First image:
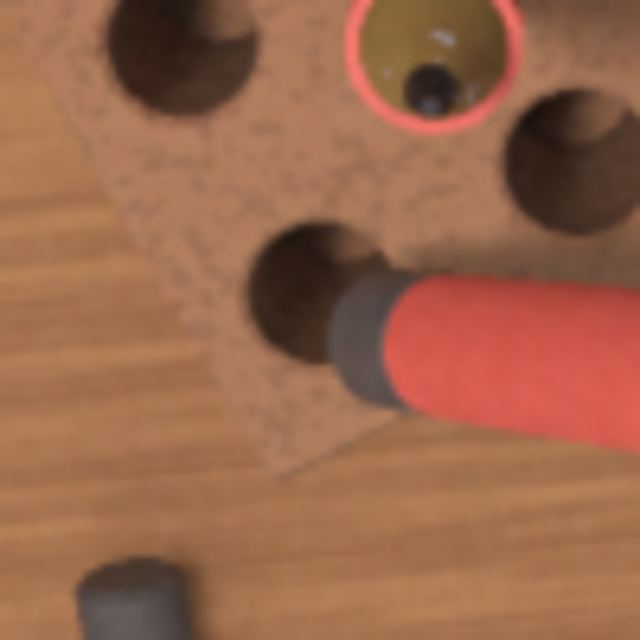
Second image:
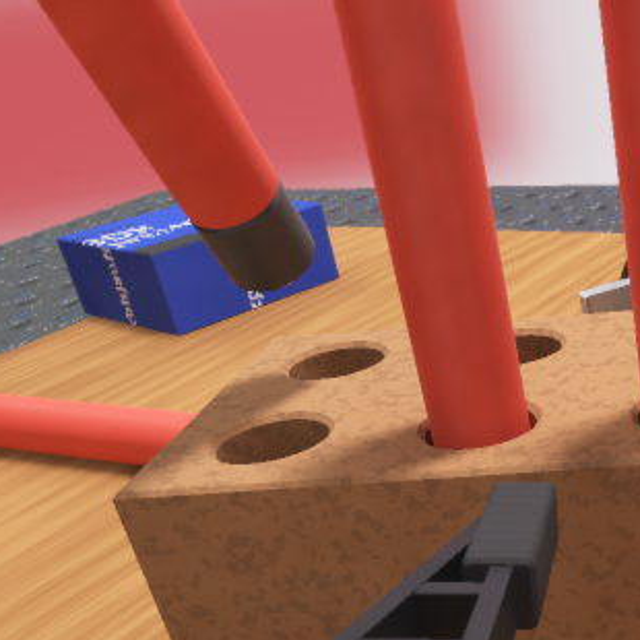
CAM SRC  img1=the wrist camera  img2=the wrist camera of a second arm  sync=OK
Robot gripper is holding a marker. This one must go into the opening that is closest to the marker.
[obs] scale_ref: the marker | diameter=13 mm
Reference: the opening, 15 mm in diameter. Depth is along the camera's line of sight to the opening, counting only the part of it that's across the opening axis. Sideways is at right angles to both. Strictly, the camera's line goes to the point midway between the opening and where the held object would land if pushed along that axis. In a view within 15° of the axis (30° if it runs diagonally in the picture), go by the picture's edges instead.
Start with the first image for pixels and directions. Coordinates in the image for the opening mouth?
[321, 296]
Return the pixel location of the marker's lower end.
[387, 338]
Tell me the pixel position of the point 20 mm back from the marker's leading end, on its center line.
[487, 351]
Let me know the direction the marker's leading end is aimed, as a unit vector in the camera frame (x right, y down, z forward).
[-0.51, 0.05, 0.86]
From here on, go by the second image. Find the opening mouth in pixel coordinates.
[335, 359]
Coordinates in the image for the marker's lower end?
[274, 262]
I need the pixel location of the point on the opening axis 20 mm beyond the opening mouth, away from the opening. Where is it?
[301, 232]
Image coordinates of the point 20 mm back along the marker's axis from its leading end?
[203, 150]
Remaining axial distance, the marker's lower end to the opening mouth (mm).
17.6 mm
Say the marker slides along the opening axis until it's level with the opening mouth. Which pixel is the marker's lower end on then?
[307, 376]
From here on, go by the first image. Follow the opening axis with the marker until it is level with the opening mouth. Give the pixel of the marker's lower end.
[392, 286]
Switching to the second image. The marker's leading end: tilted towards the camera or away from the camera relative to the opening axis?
Away
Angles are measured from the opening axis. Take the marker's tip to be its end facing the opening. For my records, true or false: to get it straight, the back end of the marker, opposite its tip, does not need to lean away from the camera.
False
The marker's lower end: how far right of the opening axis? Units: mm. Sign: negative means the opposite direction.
-4.8
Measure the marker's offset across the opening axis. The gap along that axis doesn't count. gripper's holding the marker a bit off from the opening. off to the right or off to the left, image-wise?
to the left
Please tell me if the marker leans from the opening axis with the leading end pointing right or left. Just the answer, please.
Right
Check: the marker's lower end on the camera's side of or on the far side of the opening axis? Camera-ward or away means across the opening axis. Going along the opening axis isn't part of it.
Camera's side
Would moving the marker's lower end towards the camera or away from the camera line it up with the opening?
Away
